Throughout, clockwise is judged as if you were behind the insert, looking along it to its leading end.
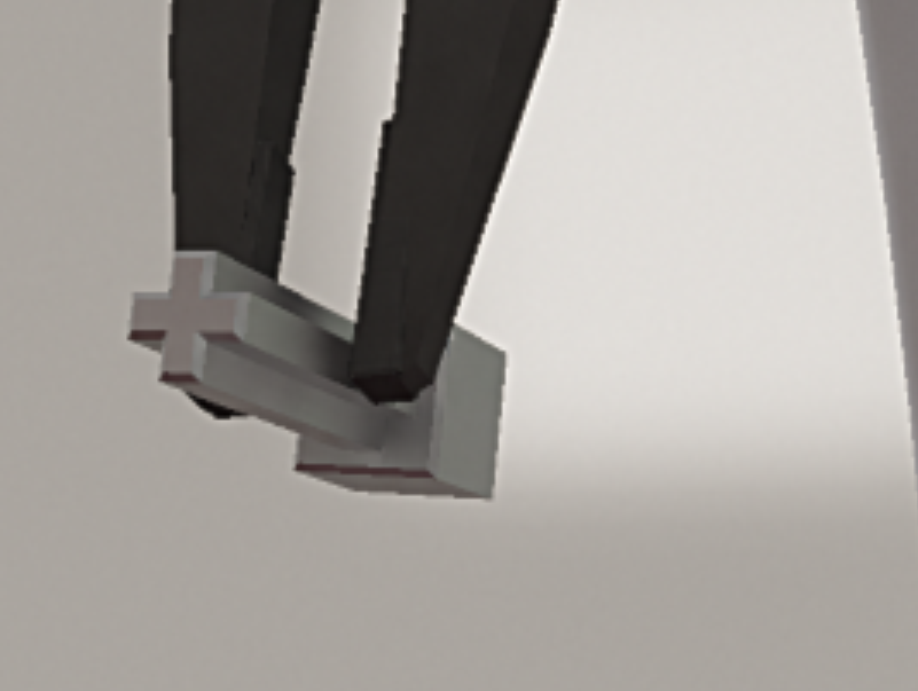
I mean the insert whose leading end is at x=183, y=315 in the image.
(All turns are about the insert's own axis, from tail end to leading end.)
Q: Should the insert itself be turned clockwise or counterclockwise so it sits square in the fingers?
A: Clockwise
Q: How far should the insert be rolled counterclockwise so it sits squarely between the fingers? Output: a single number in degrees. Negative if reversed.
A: -7
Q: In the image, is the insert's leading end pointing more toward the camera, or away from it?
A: Toward
